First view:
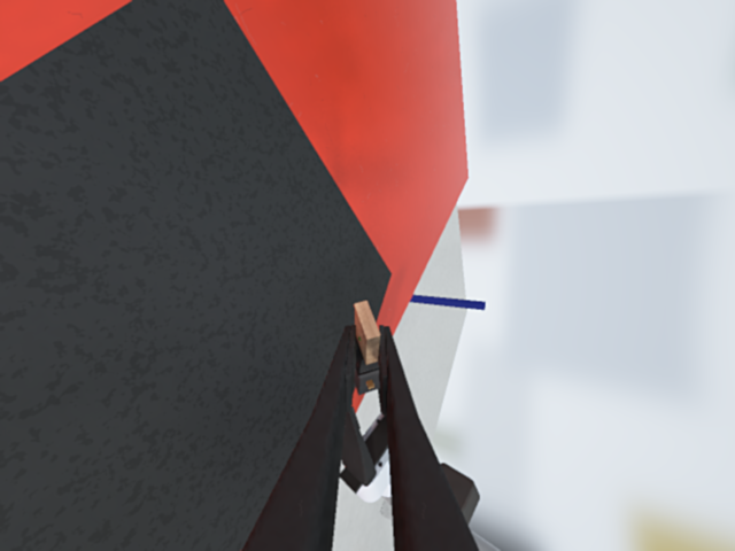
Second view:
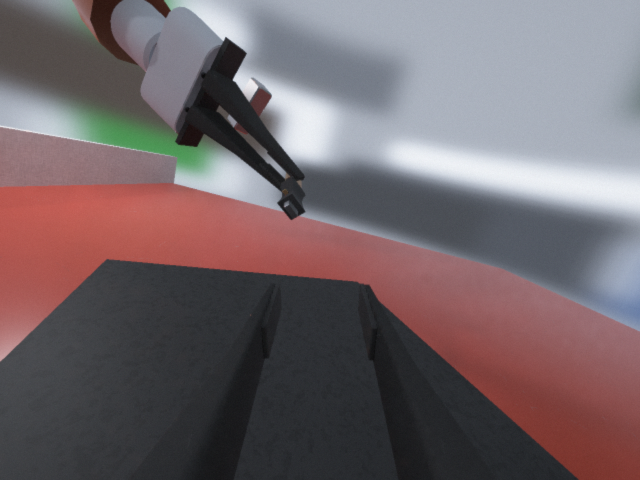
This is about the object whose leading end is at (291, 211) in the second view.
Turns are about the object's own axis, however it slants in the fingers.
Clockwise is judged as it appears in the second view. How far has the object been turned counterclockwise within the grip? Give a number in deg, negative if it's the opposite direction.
-19
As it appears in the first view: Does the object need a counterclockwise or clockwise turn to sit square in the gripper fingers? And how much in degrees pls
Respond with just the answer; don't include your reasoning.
Clockwise, 19°
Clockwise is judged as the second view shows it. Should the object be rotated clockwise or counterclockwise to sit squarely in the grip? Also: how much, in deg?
Counterclockwise, 19°
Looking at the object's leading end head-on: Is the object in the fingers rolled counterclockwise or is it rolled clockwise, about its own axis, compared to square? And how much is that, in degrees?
Clockwise, 19°
